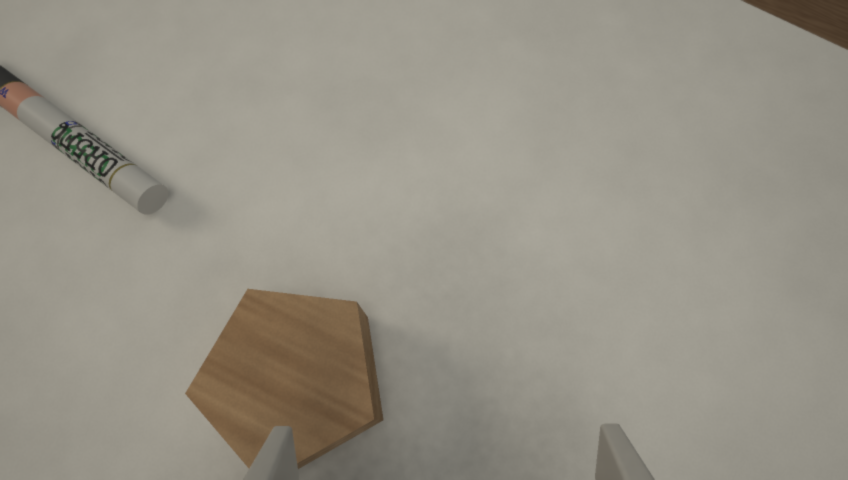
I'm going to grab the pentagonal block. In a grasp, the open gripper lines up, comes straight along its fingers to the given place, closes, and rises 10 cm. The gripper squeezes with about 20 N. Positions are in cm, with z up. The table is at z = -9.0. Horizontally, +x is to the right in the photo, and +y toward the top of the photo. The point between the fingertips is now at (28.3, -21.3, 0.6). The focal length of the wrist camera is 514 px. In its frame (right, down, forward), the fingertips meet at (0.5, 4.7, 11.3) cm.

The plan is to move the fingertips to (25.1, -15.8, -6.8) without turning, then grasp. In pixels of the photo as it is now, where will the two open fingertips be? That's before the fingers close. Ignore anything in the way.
(279, 292) and (446, 290)

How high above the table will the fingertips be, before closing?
2.2 cm

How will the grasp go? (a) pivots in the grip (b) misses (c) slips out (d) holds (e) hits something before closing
e

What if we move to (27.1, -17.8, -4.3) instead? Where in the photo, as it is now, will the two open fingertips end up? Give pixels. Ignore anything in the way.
(309, 333) and (506, 330)
